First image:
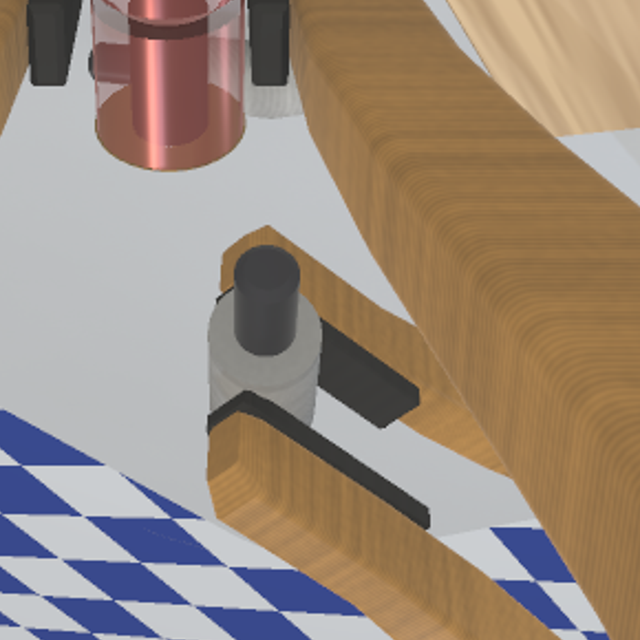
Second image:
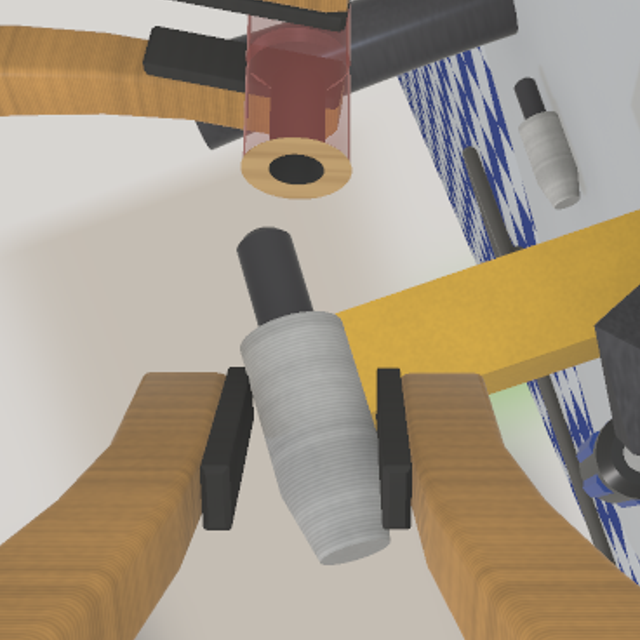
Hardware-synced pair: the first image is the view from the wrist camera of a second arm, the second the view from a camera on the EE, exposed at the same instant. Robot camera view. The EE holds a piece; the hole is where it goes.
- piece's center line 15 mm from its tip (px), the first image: [264, 353]
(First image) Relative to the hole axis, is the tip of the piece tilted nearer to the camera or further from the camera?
nearer
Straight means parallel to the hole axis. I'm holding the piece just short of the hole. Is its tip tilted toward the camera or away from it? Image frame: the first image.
Toward the camera.
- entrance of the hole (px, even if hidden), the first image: [170, 121]
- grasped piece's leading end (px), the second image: [262, 237]
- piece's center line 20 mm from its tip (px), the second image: [317, 423]
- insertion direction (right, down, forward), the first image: [0.00, -0.84, -0.54]
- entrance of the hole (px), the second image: [296, 169]
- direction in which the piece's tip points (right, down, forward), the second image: [-0.29, -0.91, 0.29]
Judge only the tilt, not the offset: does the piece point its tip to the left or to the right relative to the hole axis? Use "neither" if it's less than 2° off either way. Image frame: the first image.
neither
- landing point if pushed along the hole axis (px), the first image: [270, 148]
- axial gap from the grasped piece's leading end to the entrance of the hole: 1.27 cm
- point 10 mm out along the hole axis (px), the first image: [172, 216]
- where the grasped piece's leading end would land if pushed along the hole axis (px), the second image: [265, 125]
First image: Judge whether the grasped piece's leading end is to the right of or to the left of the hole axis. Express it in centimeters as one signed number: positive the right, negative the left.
0.78
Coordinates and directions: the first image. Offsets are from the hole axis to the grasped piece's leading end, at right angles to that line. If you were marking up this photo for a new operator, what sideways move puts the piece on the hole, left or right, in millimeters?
Left, 7.8 mm
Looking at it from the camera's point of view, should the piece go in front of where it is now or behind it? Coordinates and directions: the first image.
behind
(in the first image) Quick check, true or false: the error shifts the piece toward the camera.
True
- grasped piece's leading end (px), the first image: [267, 268]
